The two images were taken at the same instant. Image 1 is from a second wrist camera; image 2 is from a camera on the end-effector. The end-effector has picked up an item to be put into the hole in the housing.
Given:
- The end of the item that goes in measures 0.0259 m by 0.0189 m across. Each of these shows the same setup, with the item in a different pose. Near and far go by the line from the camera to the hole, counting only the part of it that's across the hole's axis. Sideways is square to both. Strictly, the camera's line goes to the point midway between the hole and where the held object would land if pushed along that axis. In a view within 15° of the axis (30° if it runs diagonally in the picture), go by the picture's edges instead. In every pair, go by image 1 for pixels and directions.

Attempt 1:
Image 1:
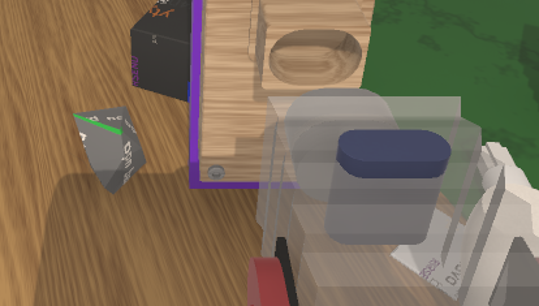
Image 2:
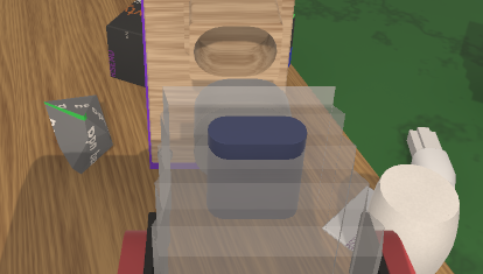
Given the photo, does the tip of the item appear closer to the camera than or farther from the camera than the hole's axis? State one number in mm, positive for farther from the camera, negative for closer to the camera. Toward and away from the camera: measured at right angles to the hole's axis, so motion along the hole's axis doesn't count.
0
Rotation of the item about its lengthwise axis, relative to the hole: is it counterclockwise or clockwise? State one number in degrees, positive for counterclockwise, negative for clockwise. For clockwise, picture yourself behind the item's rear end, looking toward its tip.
0
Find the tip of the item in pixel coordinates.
[335, 117]
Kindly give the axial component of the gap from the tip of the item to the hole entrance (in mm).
25 mm

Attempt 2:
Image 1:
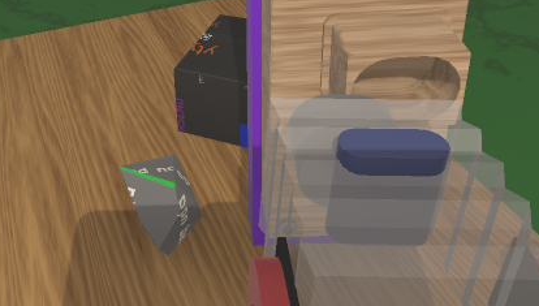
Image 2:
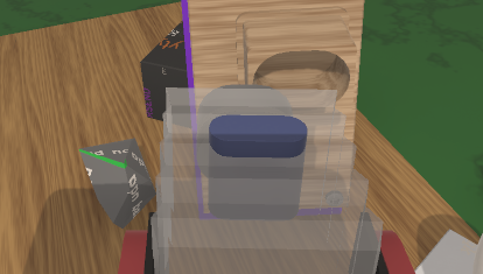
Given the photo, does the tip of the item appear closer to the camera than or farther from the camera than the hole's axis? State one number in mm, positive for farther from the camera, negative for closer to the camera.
+1
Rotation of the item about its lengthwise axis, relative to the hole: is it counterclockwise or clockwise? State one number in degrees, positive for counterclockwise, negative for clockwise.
-4
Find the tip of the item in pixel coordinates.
[338, 124]
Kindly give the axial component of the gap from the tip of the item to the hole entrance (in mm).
0 mm

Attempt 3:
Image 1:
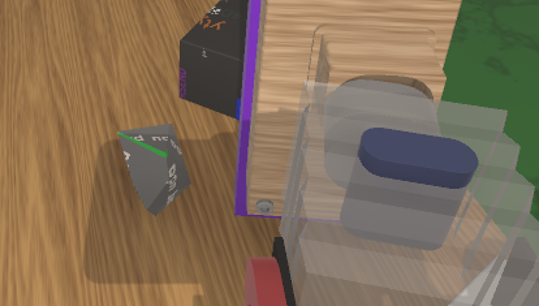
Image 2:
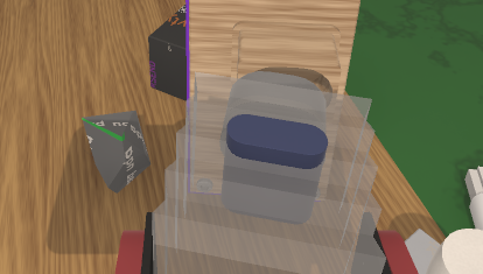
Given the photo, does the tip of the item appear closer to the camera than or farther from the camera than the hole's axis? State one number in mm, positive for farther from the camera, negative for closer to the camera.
-6
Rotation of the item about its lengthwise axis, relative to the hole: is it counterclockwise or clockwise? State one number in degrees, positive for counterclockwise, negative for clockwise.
-2
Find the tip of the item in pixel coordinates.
[378, 110]
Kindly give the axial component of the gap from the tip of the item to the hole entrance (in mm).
9 mm

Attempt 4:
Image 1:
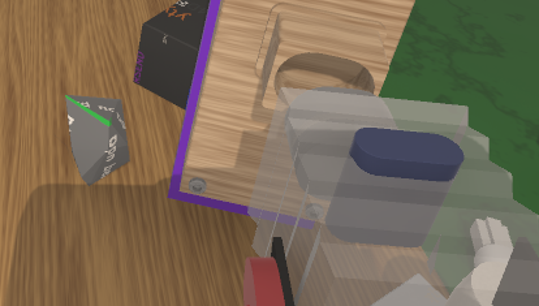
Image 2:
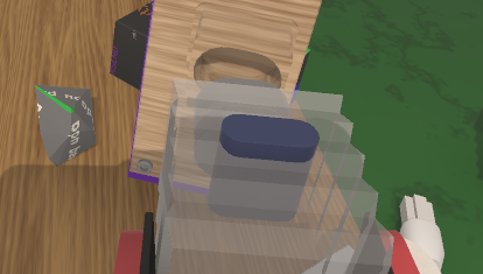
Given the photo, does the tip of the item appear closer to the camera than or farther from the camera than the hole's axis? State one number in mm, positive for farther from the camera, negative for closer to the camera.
+1
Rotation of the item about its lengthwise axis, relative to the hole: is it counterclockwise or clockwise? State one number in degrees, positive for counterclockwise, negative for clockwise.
+2
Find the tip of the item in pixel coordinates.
[335, 117]
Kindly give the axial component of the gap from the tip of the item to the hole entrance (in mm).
12 mm

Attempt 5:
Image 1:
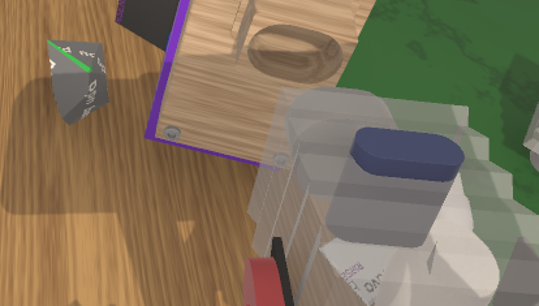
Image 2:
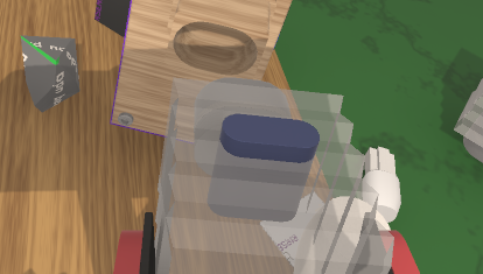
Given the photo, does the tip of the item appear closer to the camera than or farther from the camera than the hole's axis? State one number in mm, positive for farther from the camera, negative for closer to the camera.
+3
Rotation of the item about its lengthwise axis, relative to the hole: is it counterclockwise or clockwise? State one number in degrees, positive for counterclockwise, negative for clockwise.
+4
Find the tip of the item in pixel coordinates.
[335, 117]
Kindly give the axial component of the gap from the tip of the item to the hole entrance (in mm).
22 mm

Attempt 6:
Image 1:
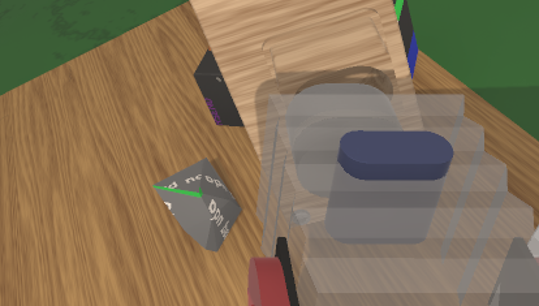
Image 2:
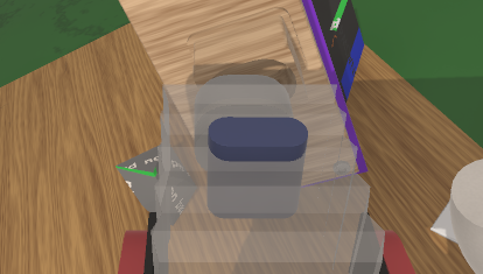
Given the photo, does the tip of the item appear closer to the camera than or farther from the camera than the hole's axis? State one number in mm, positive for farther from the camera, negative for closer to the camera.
-4
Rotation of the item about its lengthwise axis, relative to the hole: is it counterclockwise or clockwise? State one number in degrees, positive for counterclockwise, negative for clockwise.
-21
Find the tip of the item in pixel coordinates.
[337, 112]
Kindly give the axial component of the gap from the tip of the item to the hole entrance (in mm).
8 mm
